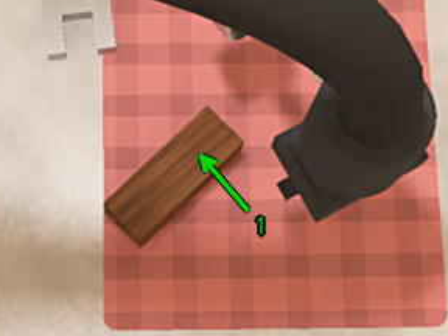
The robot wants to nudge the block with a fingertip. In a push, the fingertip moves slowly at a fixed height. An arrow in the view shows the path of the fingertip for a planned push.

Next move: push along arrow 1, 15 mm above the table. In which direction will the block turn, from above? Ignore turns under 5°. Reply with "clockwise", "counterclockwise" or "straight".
counterclockwise
